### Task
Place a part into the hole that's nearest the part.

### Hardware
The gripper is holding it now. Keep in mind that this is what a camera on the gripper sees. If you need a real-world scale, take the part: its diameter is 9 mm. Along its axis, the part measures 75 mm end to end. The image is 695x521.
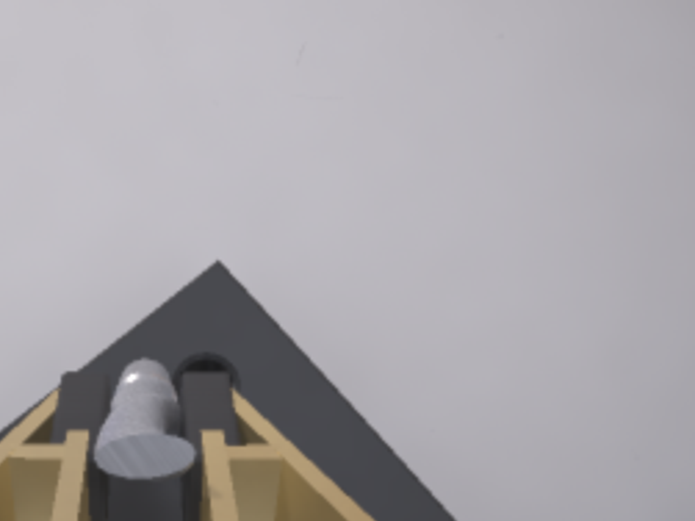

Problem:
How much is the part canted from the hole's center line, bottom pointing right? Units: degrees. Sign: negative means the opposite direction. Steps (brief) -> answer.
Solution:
Bottom at (145, 383)
50 mm back along its center line: (145, 419)
If it were straight, that would be at (127, 291)
The difference has a component of 17.1 px right
At about 8.35 px/mm, that's 17.1 / 8.35 = 2.0 mm
Its back end leans asin(2.0 / 50) = 2° that way, so its bottom points left
Answer: -2
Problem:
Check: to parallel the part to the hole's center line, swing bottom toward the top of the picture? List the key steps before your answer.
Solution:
Bottom at (145, 383)
50 mm back along its center line: (145, 419)
If it were straight, that would be at (127, 291)
The difference has a component of 123.5 px toward the bottom of the picture
At about 8.06 px/mm, that's 123.5 / 8.06 = 15.3 mm
Its back end leans asin(15.3 / 50) = 18° that way, so its bottom points toward the top of the picture
Answer: No
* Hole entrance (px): (206, 385)
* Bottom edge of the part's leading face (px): (145, 403)
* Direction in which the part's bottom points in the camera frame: [0.01, 0.09, 1.00]
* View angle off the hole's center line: 13°
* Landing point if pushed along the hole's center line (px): (145, 386)
